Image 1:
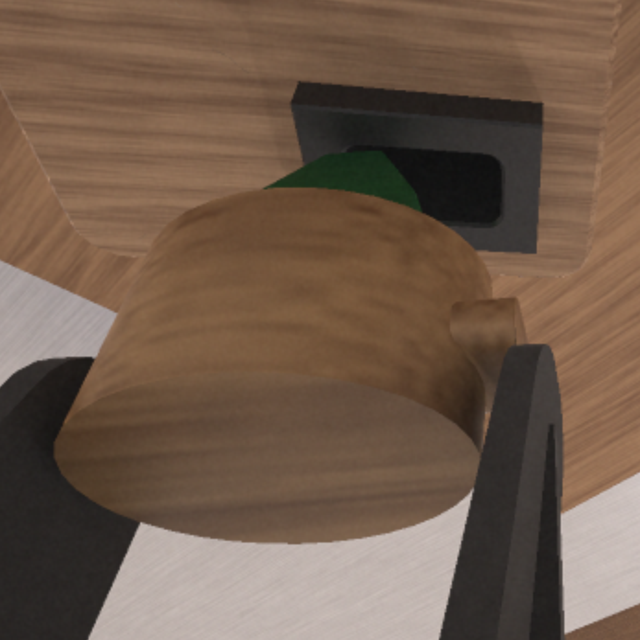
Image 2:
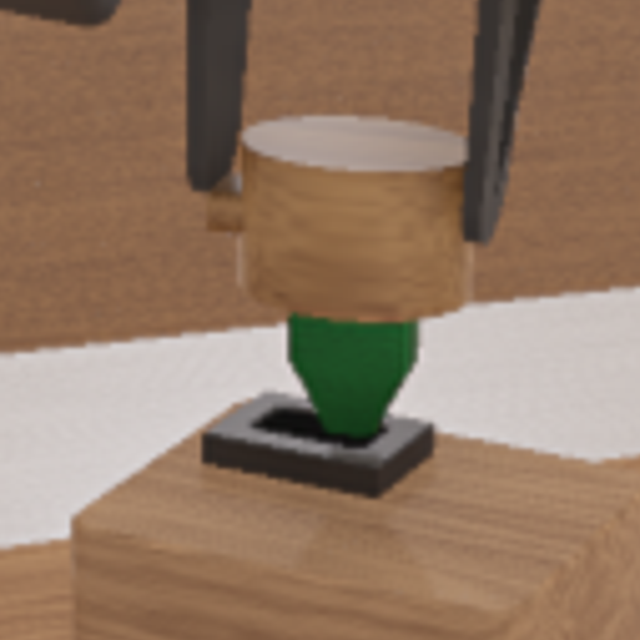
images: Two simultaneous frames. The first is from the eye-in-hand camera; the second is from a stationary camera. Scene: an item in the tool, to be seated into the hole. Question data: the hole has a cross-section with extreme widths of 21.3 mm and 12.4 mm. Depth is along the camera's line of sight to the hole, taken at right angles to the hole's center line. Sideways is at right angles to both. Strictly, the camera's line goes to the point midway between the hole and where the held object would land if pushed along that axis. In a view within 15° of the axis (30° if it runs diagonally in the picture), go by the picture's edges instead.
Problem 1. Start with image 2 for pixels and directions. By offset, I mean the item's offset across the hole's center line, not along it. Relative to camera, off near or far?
Near
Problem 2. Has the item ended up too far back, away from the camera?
No
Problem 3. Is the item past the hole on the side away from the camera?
No
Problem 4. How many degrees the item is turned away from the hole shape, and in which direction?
10° counterclockwise
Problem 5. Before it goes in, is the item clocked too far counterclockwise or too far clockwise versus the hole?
counterclockwise
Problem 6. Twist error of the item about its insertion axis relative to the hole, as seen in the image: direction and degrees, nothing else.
counterclockwise 10°
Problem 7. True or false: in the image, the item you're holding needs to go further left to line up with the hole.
True
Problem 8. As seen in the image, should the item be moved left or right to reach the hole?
Left
